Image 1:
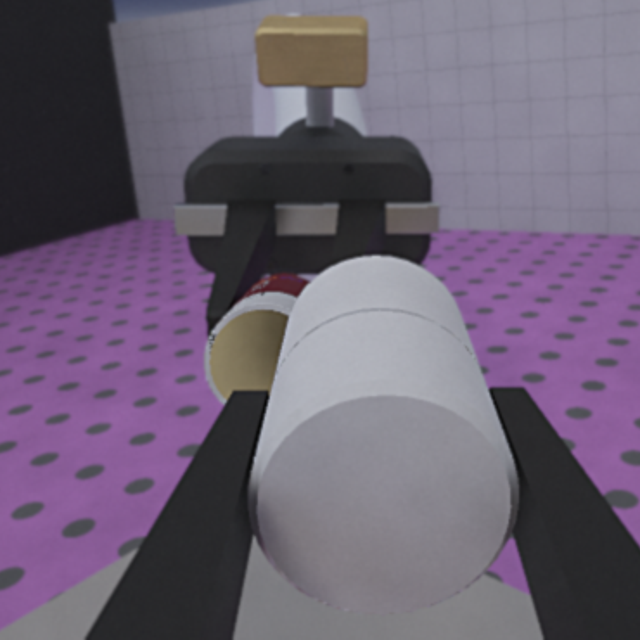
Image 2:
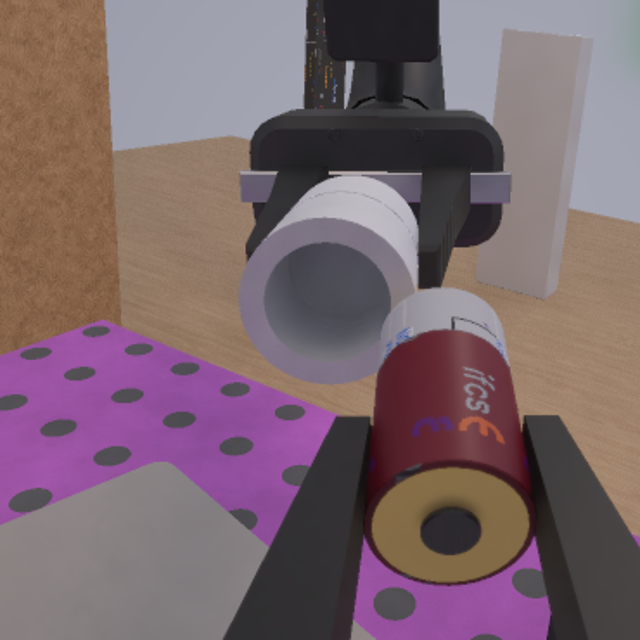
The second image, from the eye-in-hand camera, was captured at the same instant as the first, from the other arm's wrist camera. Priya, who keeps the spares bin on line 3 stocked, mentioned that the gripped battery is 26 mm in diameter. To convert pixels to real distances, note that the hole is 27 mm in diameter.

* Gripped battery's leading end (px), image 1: (263,362)
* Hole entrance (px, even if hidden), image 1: (375,341)
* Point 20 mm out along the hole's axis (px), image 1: (373,306)
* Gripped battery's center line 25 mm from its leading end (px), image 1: (275,337)
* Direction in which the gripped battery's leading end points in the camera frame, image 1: [0.04, 0.07, -1.00]
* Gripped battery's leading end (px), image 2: (442,340)
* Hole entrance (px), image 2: (327,303)
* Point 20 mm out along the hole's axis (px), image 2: (313,339)
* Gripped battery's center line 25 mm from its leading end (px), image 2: (445,417)
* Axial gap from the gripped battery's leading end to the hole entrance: 4 mm
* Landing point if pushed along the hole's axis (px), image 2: (441,332)
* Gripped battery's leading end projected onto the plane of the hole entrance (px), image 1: (260,371)

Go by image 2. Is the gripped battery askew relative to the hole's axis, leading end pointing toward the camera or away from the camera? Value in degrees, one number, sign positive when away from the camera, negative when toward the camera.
-11

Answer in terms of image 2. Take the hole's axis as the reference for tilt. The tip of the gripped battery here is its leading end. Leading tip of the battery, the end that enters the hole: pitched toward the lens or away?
Toward the lens

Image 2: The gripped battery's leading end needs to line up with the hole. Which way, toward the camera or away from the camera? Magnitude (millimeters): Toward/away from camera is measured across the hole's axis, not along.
2 mm toward

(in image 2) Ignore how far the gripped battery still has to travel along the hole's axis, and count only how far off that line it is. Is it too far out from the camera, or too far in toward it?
Too far out from the camera, 2 mm.

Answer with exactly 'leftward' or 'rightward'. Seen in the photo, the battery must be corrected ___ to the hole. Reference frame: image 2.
leftward

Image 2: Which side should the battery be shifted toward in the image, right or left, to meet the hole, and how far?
Left, 25 mm

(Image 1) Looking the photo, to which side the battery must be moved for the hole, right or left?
Right
